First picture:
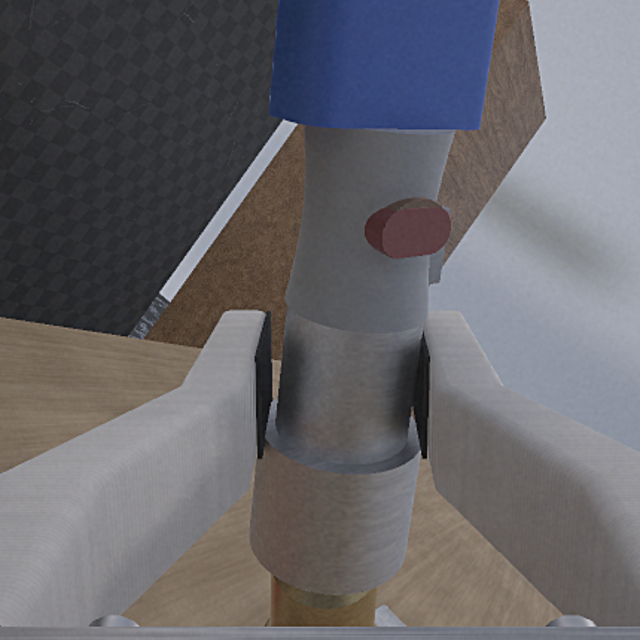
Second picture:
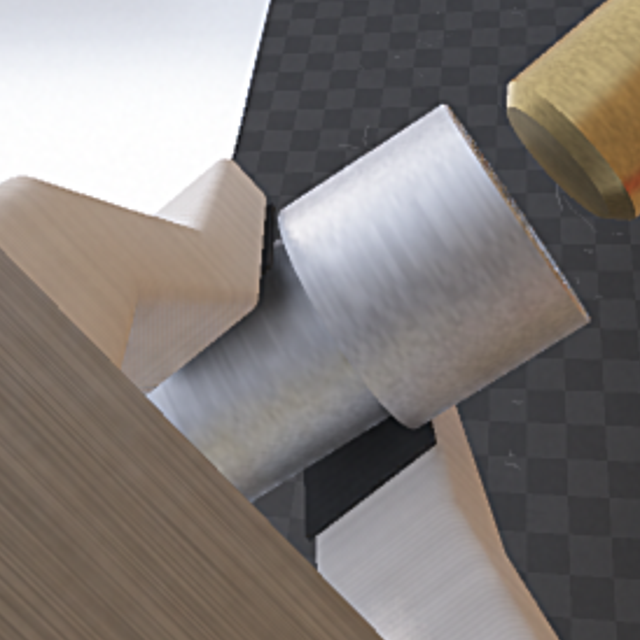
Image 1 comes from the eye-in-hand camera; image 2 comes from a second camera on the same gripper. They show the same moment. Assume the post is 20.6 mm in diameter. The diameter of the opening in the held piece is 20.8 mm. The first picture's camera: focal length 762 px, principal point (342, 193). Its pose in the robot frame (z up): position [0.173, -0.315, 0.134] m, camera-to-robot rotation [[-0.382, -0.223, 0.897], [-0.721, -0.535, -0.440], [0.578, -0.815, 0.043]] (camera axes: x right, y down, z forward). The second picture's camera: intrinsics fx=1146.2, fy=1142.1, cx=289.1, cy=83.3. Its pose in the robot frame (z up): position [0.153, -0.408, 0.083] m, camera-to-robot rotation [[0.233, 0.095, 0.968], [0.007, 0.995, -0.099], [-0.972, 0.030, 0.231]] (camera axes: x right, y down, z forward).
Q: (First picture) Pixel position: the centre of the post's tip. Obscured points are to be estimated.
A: (326, 551)
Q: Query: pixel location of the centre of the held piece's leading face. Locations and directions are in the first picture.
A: (327, 538)
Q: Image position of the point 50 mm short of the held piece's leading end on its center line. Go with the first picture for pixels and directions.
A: (360, 275)
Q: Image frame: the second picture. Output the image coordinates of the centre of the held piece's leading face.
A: (517, 209)
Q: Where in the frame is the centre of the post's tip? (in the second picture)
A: (556, 162)
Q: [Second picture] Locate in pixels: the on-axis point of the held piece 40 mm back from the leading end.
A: (220, 397)
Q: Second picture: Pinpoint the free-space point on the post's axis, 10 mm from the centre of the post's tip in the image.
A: (490, 218)
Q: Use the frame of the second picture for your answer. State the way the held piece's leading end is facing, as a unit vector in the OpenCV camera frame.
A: [0.82, -0.55, -0.12]
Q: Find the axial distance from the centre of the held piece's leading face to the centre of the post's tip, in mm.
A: 7.5 mm
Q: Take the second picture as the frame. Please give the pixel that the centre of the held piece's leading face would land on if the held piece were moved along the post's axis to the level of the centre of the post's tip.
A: (567, 165)
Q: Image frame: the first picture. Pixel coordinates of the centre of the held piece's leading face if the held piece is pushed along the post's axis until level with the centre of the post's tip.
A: (326, 567)
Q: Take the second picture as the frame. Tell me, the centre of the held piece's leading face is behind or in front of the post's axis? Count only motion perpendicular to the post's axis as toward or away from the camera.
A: In front
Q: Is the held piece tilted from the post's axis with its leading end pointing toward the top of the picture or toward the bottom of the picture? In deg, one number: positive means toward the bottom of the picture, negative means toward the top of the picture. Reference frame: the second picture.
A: 8
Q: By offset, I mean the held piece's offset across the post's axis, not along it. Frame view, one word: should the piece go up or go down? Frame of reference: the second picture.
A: up
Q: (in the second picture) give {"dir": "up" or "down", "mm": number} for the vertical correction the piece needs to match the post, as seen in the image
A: {"dir": "up", "mm": 1.1}
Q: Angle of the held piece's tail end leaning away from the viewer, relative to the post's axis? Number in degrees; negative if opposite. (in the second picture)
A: 10
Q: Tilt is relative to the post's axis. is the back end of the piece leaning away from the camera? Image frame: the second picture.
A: yes
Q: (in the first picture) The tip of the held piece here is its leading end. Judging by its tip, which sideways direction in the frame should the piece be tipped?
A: Right
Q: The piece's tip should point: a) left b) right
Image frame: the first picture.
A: b
